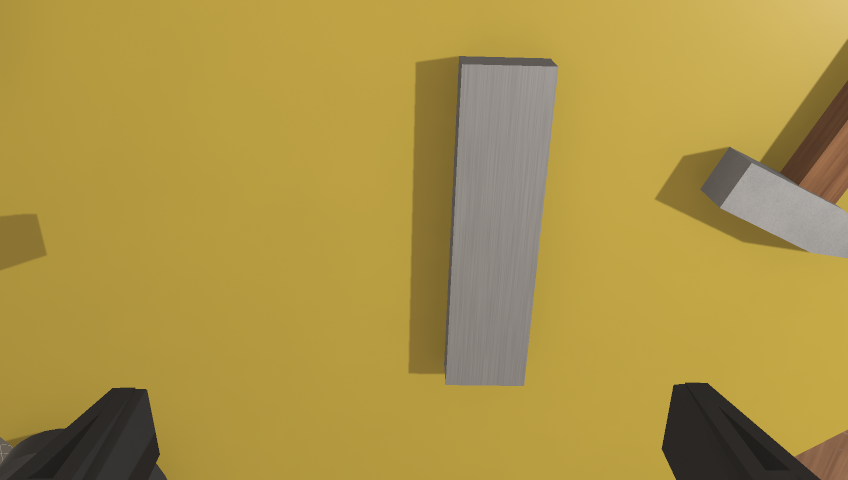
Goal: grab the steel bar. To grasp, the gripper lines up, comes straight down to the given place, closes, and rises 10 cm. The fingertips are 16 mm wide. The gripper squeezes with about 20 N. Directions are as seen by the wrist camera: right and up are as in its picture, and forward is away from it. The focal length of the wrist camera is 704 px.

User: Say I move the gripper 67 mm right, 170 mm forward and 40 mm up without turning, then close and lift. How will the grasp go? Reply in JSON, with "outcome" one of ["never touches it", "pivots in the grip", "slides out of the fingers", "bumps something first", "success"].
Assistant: {"outcome": "bumps something first"}

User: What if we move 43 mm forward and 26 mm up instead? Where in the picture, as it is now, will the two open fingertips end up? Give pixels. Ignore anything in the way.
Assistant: (219, 273) and (608, 271)

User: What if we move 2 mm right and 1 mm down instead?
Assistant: (162, 425) and (674, 420)

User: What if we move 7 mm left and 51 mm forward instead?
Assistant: (202, 371) and (572, 367)

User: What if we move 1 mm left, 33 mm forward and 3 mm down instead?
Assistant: (203, 397) and (614, 393)

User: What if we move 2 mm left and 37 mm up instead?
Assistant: (141, 228) and (654, 226)

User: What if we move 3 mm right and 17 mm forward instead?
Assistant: (197, 401) and (652, 397)

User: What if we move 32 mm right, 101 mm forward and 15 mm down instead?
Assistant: (366, 389) and (658, 386)
